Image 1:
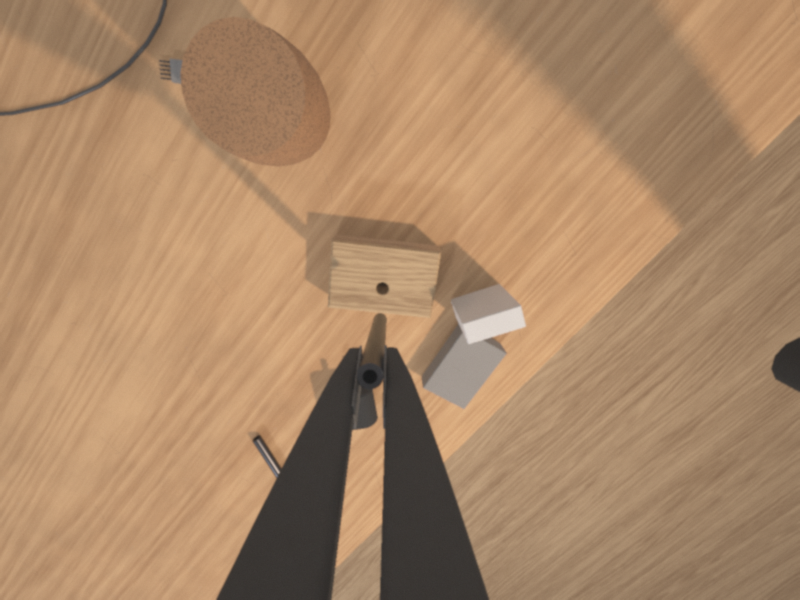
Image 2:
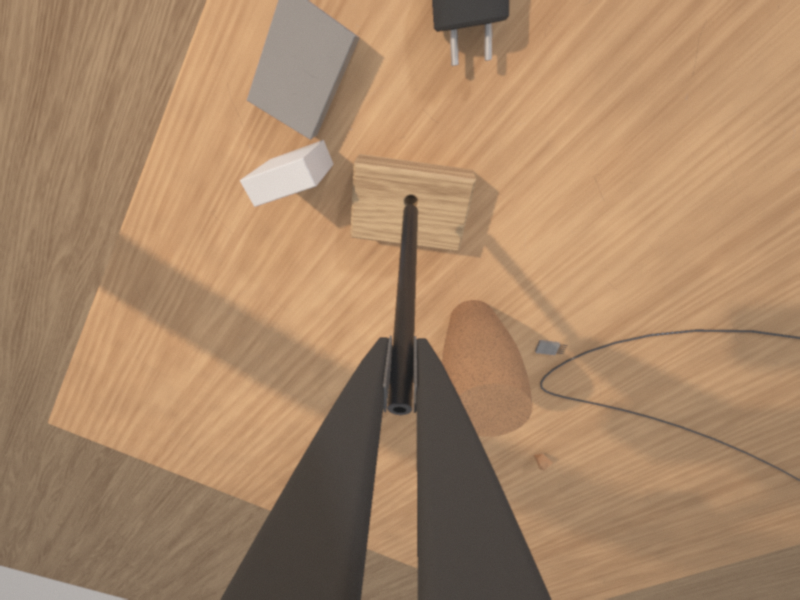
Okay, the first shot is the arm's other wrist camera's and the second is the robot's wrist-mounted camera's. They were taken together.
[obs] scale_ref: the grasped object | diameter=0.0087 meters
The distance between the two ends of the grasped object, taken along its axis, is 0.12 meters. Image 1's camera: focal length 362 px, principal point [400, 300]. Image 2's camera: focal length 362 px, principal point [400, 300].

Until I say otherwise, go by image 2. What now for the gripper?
Tilt the grasped object's rear end 13.0° toward the camera, pivoting on its tip. Shift the grasped object 8.7 mm away from the camera. Then slide it straight in.
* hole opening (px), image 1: [382, 288]
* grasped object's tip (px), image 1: [380, 319]
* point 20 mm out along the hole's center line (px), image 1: [381, 296]
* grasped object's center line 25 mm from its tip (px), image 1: [379, 326]
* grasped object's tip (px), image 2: [410, 211]
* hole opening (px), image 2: [411, 202]
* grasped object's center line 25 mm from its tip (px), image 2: [409, 238]
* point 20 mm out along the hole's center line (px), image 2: [410, 212]
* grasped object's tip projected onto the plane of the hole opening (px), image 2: [411, 189]
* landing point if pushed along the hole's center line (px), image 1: [381, 299]
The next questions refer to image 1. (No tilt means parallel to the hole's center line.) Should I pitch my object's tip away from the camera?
No.
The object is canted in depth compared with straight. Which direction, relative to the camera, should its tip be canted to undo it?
Toward the camera
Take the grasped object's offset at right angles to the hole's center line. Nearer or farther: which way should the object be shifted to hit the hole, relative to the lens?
Nearer
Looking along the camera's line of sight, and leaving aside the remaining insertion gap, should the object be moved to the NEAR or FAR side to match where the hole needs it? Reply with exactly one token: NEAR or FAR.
NEAR
